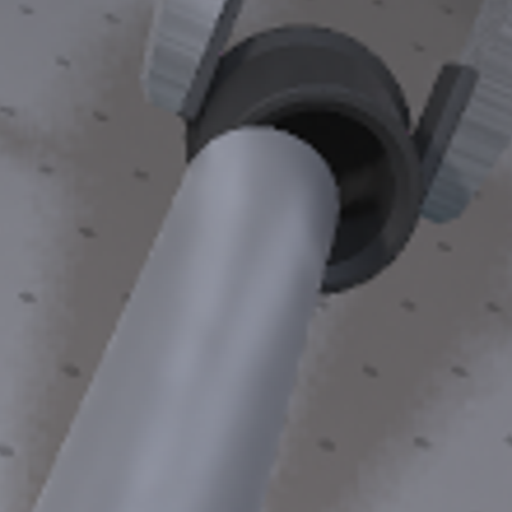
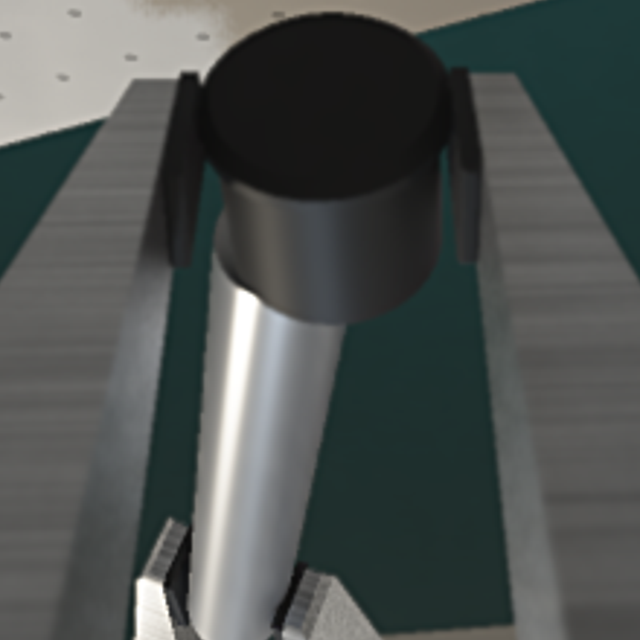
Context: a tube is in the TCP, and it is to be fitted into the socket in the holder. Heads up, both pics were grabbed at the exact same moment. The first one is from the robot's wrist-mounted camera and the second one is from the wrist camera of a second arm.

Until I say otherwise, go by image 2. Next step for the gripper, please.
Tilt the tube's back end 8.3 deg right and 7.8 deg to the near side, pivoting on its leading end. Shift the tube 5.7 mm right and 3.3 mm to the near side. Then guide it straight in.
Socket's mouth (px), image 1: (315, 193)
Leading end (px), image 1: (259, 204)
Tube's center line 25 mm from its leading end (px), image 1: (229, 288)
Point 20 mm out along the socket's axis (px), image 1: (334, 249)
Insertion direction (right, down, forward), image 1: [-0.07, -0.43, 0.90]
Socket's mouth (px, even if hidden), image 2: (337, 238)
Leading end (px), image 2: (288, 239)
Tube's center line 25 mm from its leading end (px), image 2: (274, 340)
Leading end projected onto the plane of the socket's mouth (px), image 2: (286, 222)
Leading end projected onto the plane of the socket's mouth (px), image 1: (257, 195)
